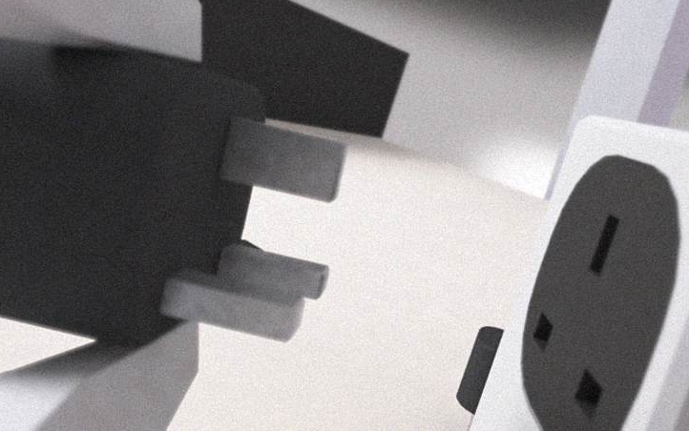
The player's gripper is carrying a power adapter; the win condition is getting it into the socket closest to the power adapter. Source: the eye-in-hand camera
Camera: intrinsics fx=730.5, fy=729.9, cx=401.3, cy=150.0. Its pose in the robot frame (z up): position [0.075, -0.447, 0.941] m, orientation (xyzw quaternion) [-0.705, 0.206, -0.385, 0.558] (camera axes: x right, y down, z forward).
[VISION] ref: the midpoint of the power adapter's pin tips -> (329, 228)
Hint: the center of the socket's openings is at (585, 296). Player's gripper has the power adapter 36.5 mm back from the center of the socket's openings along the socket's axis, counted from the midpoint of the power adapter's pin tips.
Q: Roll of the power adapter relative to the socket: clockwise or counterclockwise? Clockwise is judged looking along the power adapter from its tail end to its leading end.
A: counterclockwise
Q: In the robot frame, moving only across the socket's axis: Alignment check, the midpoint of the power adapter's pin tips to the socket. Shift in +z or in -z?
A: +z
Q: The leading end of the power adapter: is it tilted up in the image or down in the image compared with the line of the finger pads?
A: down
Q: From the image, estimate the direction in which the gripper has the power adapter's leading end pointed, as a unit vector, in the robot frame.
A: [0.61, -0.79, 0.10]
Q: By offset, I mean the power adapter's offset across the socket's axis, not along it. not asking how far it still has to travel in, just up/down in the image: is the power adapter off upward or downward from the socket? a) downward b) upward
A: a
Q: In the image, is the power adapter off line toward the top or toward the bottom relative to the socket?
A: Toward the bottom
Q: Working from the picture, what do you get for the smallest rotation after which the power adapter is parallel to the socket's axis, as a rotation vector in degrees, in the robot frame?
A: [4, 4, 7]
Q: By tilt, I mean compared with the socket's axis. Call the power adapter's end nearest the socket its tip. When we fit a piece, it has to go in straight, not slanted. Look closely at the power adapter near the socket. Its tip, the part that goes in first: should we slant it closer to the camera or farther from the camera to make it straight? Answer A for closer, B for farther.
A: B
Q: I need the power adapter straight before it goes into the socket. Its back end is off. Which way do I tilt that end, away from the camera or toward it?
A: Toward the camera.
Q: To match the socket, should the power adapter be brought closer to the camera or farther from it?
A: Farther
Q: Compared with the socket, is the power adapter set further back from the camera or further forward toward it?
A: Further forward
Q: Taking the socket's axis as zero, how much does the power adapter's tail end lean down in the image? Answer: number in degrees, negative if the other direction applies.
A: +4
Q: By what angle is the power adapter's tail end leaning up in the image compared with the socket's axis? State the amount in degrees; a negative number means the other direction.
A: -4
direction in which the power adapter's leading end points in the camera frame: [0.98, 0.22, -0.03]
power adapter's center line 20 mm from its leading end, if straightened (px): (180, 182)
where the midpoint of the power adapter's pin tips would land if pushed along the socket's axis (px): (586, 308)
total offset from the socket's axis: 2 mm
